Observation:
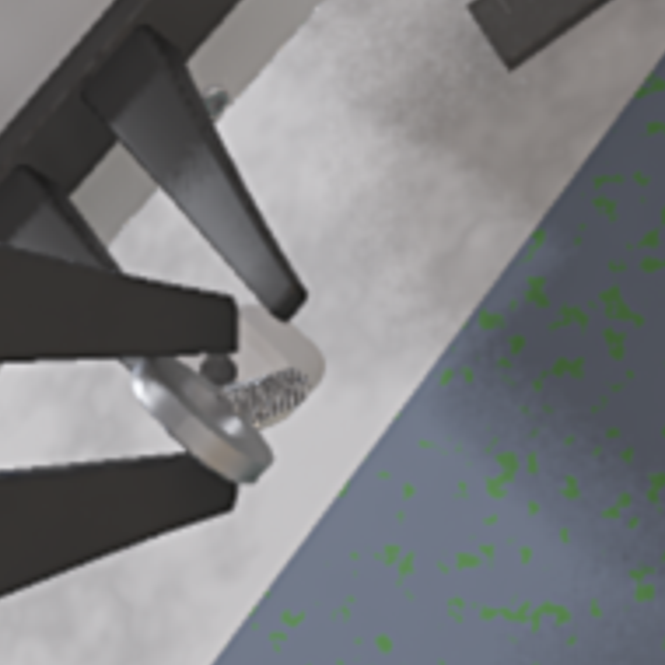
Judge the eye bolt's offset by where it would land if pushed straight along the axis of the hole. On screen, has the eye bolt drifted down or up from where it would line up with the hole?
Down
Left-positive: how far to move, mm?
10.3 mm
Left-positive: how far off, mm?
-10.3 mm
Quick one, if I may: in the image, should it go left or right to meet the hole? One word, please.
left
